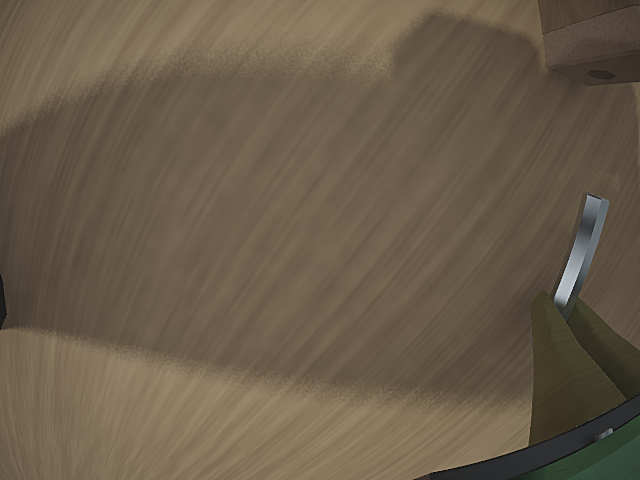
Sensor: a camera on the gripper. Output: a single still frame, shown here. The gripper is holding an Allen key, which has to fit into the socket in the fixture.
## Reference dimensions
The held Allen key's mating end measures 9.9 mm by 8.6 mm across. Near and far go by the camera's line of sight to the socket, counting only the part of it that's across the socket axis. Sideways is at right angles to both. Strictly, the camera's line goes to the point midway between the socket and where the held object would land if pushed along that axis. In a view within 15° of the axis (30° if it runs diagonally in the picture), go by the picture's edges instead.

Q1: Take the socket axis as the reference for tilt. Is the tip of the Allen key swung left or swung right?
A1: It's swung right.
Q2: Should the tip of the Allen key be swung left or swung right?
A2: It should be swung left.
